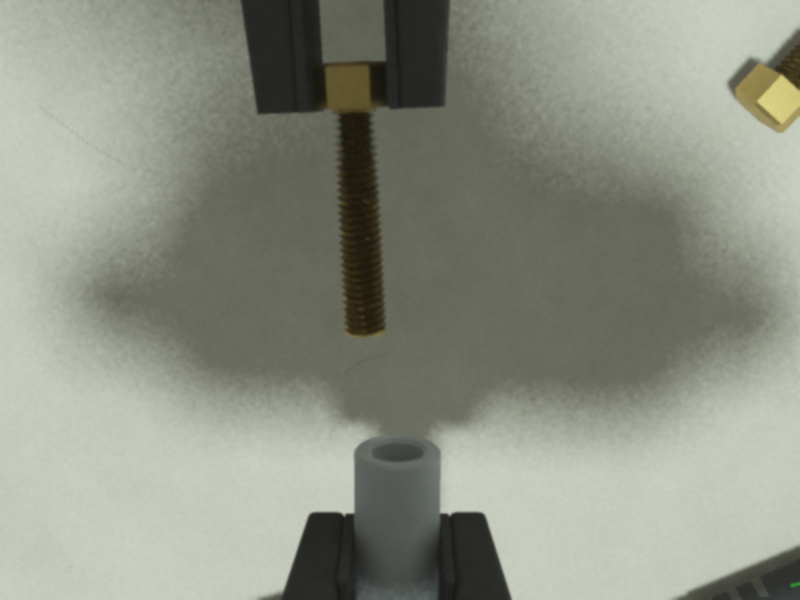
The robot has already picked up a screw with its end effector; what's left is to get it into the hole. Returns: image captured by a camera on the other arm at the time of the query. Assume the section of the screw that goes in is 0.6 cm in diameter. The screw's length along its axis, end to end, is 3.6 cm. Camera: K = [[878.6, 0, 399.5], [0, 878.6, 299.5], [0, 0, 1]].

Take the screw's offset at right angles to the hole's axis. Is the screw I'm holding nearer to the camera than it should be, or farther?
It's farther than it should be.
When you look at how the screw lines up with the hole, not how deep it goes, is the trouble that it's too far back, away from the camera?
Yes
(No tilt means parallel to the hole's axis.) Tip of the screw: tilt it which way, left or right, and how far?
3° to the left
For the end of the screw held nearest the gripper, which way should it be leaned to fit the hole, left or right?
right
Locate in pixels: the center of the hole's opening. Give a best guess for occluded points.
[397, 449]
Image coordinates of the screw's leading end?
[365, 332]
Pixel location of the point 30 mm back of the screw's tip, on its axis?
[354, 109]
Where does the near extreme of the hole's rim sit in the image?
[397, 460]
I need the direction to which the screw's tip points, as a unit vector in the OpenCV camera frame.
[0.04, 0.97, 0.22]
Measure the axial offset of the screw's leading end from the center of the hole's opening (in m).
0.0154 m
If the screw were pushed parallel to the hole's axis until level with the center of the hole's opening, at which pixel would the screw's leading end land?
[365, 436]
